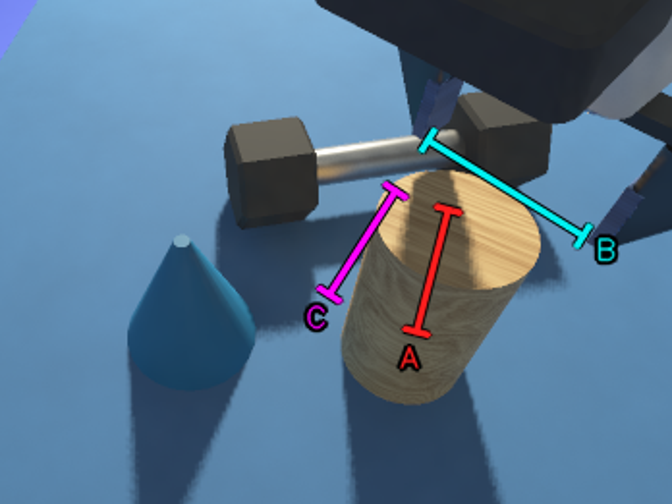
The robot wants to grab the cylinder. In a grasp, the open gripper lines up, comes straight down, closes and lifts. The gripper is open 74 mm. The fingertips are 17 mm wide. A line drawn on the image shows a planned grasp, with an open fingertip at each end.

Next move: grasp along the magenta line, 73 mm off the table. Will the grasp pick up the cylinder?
No
